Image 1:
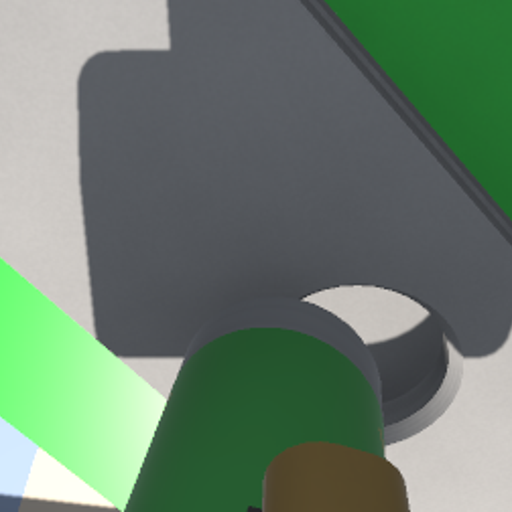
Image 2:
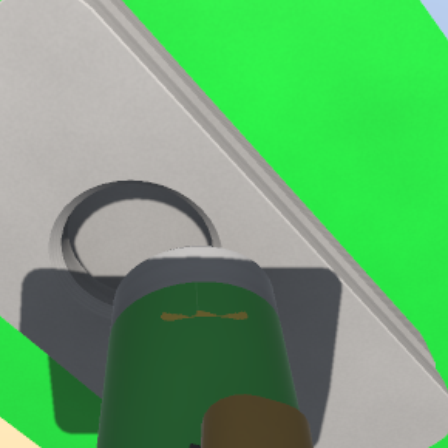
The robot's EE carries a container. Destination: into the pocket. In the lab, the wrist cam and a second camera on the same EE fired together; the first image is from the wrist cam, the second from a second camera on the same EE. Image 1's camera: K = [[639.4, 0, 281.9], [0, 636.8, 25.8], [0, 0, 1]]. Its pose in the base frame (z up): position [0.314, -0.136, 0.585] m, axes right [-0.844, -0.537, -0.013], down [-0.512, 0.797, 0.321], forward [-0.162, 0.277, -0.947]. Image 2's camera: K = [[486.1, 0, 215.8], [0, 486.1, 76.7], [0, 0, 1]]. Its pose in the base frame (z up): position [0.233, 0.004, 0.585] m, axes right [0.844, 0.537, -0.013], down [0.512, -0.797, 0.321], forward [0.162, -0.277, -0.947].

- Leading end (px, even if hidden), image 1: x=281, y=379
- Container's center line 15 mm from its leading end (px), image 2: x=197, y=368
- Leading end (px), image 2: x=194, y=294
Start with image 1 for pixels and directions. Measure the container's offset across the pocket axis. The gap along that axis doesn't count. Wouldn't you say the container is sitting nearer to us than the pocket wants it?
Yes
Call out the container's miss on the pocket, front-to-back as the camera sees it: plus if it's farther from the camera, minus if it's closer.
-5 mm
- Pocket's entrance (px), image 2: x=135, y=256
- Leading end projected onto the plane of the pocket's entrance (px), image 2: x=195, y=274
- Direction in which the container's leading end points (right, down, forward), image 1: [0.11, -0.16, 0.98]
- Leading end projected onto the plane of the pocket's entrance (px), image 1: x=282, y=350
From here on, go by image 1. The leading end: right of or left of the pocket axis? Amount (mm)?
12 mm left
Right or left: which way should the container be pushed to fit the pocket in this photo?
It should be pushed to the right.
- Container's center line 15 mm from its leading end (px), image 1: x=269, y=455
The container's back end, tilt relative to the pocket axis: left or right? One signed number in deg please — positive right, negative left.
-5
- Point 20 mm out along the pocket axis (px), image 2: x=116, y=333
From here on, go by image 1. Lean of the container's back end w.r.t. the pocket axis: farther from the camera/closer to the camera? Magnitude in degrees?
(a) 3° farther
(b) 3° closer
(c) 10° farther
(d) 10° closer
d
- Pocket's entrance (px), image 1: x=355, y=371
